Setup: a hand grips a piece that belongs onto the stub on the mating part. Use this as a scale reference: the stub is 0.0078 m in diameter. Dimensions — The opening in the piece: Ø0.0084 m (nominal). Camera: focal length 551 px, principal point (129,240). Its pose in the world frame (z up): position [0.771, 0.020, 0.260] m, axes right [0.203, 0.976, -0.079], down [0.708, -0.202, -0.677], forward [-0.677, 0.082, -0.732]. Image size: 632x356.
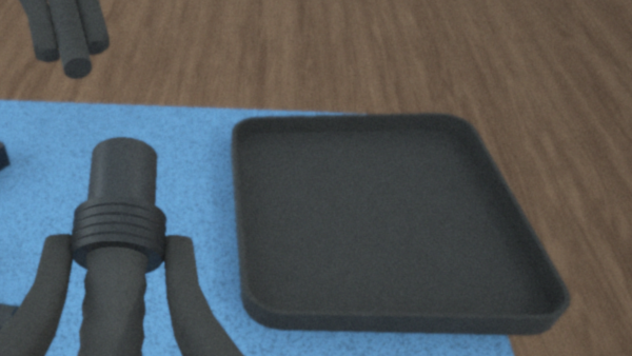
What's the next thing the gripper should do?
Swing the piece's rear end 16 degrees to the right, pivoting on its leading end. Move the piece 6 mm to the left and 2 mm toward the viewer. Then push it straight on.
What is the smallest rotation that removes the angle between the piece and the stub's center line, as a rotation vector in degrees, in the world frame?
[5, -1, 15]
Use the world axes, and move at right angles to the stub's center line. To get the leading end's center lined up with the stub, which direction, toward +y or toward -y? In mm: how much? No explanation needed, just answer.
6 mm -y
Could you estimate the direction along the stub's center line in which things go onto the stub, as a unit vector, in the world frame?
[-0.96, 0.00, 0.29]
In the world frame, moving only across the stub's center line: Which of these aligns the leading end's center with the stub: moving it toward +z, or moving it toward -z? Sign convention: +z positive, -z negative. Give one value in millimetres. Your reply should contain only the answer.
1
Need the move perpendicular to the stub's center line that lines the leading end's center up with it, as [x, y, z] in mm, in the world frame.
[0.3, -6.3, 1.0]
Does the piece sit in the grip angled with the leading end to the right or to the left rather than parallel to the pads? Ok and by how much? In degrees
2 degrees right
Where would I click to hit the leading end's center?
(124,155)
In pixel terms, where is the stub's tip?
(77,68)
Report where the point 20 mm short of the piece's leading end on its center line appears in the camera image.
(119,228)
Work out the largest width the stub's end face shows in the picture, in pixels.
29
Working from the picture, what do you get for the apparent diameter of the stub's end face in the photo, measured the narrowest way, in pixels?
21
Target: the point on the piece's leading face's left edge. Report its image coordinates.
(92,156)
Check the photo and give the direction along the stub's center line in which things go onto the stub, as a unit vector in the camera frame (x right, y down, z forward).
[-0.22, -0.87, 0.44]
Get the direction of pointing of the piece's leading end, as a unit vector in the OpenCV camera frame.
[0.06, -0.90, 0.43]
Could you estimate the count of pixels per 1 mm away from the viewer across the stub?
2.7
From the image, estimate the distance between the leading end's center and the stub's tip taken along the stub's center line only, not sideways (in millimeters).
30
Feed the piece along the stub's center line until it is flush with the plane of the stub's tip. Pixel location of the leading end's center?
(101,67)
